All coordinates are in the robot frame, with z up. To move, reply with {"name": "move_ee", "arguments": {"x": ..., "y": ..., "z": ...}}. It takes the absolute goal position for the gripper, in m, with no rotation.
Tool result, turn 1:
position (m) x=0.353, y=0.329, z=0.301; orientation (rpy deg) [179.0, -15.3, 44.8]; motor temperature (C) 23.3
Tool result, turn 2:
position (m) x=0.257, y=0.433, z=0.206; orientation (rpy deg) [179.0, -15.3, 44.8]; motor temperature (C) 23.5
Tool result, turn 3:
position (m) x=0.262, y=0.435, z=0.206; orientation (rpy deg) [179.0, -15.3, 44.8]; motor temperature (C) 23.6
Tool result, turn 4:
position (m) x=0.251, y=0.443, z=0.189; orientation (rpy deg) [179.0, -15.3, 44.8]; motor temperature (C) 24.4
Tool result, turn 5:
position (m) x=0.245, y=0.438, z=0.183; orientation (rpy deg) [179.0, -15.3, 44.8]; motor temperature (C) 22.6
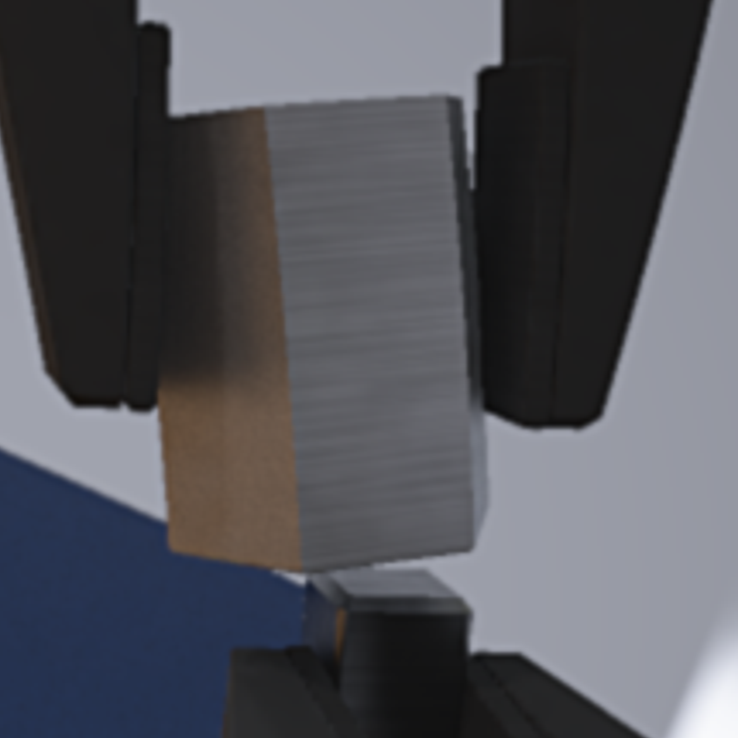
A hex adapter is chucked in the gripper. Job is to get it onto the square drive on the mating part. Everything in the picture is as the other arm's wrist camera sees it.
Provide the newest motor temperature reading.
22.6 C
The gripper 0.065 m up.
{"name": "move_ee", "arguments": {"x": 0.245, "y": 0.438, "z": 0.248}}
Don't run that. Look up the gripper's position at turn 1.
x=0.353, y=0.329, z=0.301
